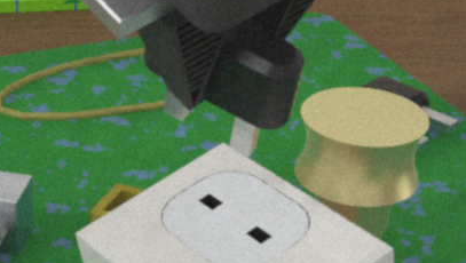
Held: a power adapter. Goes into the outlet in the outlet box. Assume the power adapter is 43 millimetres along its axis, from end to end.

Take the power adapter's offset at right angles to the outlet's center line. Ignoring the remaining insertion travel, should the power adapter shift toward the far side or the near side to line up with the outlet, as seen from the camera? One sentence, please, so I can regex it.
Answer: It should shift toward the near side.
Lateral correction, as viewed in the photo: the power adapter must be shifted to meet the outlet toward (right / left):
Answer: Right
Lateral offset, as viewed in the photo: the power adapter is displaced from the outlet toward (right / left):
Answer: Left
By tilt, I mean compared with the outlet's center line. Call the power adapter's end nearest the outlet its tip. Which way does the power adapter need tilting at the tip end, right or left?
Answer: Right
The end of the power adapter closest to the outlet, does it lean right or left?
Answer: It leans left.
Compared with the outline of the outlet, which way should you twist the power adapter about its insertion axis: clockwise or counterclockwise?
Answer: Twist it clockwise.
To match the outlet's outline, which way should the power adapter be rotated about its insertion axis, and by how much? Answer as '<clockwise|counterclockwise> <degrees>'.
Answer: clockwise 19
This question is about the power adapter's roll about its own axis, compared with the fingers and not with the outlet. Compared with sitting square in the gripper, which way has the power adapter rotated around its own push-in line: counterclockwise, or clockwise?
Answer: It has rotated counterclockwise, by 19 degrees.
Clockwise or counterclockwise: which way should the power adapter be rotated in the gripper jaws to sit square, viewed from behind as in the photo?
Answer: Clockwise
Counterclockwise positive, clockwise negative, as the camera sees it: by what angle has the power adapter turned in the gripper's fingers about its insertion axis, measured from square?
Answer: 19°
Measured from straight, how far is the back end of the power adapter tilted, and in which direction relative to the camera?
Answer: 16°, toward the camera
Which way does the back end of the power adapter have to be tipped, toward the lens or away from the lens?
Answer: Away from the lens
